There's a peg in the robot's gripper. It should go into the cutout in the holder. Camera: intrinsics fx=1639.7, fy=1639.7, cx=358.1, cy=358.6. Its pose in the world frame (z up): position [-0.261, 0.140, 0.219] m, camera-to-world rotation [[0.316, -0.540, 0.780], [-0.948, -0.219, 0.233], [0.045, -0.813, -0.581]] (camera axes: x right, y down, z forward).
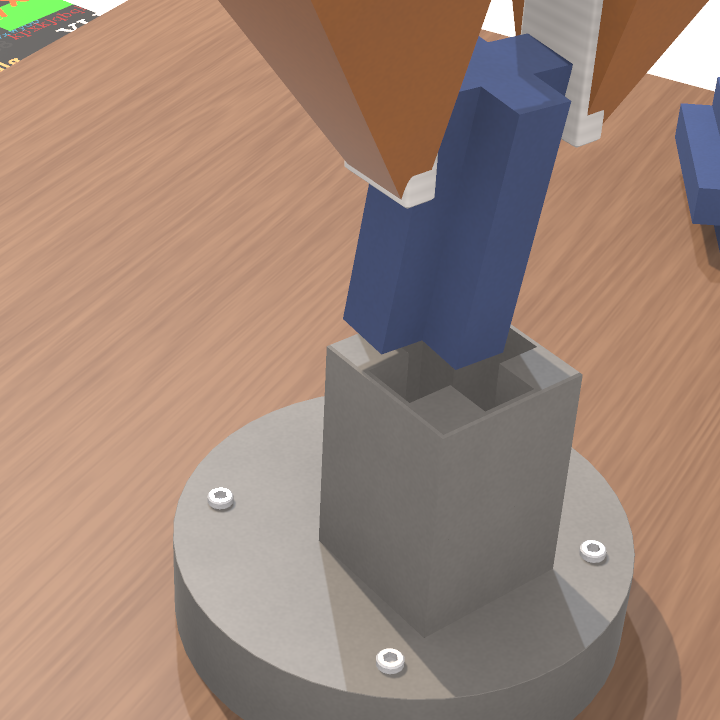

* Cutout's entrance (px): [454, 358]
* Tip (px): [426, 314]
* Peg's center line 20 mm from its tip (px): [449, 214]
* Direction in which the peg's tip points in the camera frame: [-0.16, 0.78, 0.61]
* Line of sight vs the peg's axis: 55 degrees
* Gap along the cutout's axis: 5.1 mm
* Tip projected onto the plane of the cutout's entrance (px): [424, 339]
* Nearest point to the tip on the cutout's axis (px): [456, 333]
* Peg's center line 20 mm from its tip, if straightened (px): [435, 211]
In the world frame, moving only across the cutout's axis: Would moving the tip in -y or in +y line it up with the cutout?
-y
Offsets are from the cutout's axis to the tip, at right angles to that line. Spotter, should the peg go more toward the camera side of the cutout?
Yes
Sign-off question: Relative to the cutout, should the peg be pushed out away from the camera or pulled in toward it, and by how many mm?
In toward the camera, 4.7 mm
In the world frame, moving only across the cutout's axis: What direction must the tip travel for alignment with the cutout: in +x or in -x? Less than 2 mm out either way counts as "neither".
-x
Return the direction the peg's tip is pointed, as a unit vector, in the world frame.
[0.00, 0.12, -0.99]
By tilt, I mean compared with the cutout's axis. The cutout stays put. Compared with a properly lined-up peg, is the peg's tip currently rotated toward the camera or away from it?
The tip is rotated 2° away from the camera.
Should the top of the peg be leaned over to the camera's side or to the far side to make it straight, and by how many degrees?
To the far side, 2 degrees.
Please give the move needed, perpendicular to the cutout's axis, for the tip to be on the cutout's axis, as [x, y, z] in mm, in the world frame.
[-3.4, -6.2, 0.0]
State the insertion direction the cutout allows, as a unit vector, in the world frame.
[0.00, 0.00, -1.00]
